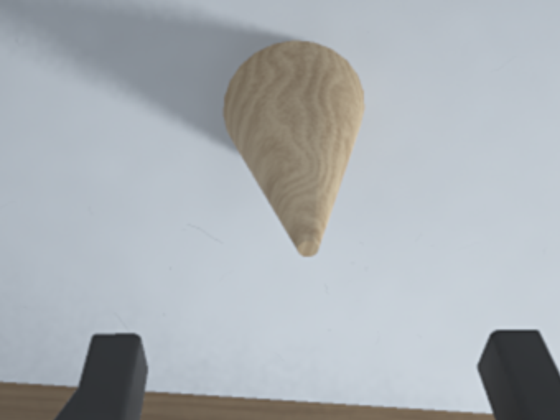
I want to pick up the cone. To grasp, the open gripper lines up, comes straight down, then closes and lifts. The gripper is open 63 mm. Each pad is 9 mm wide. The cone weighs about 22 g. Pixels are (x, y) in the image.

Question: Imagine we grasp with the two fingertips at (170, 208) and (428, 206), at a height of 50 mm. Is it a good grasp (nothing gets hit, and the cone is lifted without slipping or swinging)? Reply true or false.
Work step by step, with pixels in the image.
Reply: Way in: clear.
The fingers overlap it by 15 mm from their tips.
Width at the pads: 13 mm
Once gripped, the pads press on it about 15° from head-on.
Weight: about 22 g
Center of mass: (296, 142), 1 mm horizontally from the middle of where it's gripped
The pads can hold that.
Answer: true
